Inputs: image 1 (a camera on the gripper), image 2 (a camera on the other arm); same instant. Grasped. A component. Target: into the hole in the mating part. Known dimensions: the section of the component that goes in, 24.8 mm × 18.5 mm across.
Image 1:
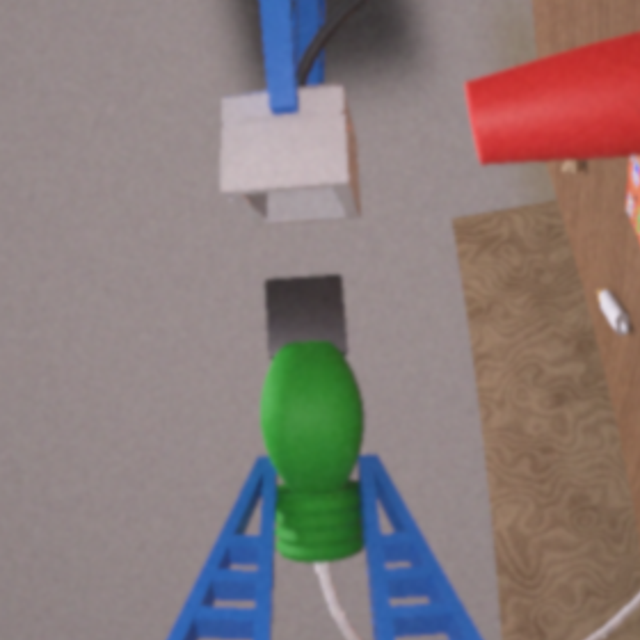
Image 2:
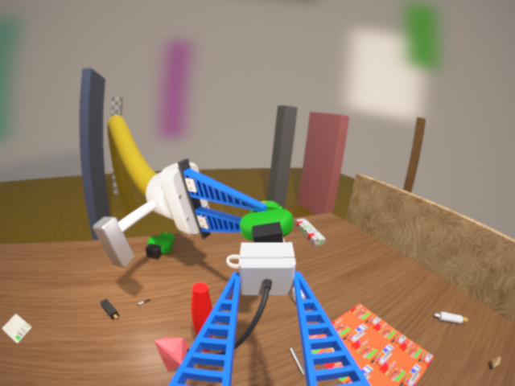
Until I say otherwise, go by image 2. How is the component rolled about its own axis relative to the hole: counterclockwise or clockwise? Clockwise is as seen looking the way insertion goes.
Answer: Clockwise

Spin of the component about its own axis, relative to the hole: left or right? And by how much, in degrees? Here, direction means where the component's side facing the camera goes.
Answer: 8.7° left

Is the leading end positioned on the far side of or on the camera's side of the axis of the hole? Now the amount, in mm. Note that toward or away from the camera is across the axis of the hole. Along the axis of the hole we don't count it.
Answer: 1 mm to the far side

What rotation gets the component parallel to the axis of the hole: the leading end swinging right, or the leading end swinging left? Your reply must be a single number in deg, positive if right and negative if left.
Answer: -2.2

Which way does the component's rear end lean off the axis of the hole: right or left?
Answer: Left

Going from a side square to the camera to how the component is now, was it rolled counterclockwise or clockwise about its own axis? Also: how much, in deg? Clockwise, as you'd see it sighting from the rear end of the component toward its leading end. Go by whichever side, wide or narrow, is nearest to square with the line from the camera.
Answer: 2.7° clockwise

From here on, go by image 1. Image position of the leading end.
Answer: (304, 285)

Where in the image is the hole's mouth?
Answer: (297, 206)

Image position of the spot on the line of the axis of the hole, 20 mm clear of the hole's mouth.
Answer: (299, 283)

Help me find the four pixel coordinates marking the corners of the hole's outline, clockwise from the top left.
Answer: (242, 195), (332, 188), (345, 216), (267, 222)

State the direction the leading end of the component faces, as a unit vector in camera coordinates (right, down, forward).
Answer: [-0.07, -0.96, 0.28]

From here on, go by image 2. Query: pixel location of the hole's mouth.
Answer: (266, 258)

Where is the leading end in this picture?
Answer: (268, 243)

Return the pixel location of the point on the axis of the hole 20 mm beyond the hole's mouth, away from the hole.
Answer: (266, 243)

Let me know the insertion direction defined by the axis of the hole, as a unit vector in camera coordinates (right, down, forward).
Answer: [0.00, 0.38, -0.92]

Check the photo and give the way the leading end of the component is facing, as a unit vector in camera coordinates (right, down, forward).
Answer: [0.04, 0.35, -0.94]

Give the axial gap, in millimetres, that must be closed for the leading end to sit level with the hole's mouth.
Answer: 20 mm

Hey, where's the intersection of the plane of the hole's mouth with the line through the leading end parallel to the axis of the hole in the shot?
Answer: (269, 259)

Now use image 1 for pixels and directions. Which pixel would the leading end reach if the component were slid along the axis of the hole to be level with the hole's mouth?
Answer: (301, 208)
